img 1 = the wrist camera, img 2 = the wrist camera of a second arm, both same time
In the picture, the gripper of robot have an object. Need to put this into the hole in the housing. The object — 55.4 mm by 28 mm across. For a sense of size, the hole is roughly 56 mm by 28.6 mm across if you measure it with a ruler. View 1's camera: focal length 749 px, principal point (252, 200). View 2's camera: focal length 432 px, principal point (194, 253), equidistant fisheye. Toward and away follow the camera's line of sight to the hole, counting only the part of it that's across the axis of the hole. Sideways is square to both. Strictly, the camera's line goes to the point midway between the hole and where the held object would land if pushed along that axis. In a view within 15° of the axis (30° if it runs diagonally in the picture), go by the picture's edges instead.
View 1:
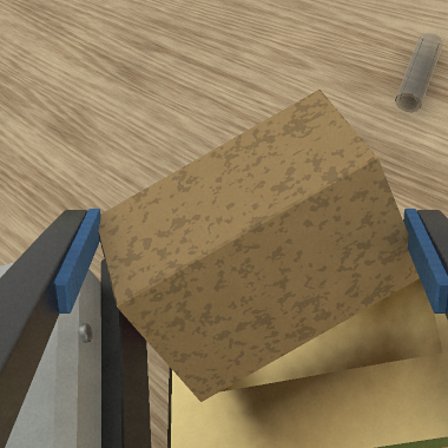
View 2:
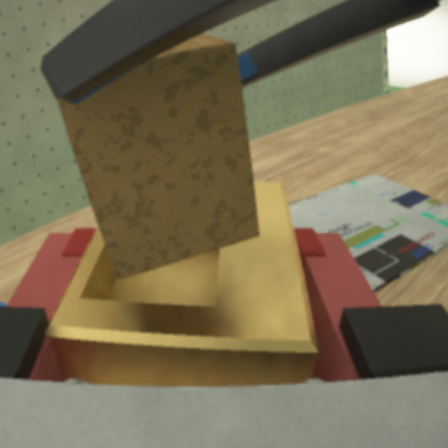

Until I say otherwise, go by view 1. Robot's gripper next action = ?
Tilt the object's tail end 10° closer to the camera, pivoting on its leading end. Turn it 20° clockwise, as seen from its tail end. Move the object 2.2 mm right and 1.2 mm closer to the camera. Then slide it straight in.

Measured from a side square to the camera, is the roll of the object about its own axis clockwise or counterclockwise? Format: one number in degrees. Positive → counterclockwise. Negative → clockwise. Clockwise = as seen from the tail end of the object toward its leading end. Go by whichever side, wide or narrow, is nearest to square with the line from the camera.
-3

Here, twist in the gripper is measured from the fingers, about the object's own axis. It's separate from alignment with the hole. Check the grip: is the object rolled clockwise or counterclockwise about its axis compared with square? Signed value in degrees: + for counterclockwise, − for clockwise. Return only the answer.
20

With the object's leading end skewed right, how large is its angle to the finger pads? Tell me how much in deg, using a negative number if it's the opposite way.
23
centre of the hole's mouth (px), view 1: (314, 318)
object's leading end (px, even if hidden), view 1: (290, 297)
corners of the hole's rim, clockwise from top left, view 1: (205, 289), (419, 244), (442, 352), (206, 394)
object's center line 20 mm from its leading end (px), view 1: (257, 242)
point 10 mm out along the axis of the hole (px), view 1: (303, 299)
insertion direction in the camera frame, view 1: [0.31, 0.56, 0.77]
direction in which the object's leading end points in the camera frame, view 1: [0.39, 0.66, 0.64]
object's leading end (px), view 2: (159, 195)
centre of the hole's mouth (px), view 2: (164, 233)
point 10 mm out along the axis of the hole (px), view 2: (163, 198)
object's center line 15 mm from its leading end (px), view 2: (145, 138)
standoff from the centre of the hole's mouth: 11.8 mm
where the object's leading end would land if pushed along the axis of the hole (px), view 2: (162, 238)
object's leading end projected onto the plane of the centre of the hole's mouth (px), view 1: (304, 319)

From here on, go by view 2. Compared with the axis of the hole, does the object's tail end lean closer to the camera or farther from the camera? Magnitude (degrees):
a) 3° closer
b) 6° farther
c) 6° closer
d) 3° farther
a

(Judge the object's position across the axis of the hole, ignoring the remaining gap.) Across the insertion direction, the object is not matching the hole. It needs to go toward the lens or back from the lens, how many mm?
Back from the lens, 2.4 mm.

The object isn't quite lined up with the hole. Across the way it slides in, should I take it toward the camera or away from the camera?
away
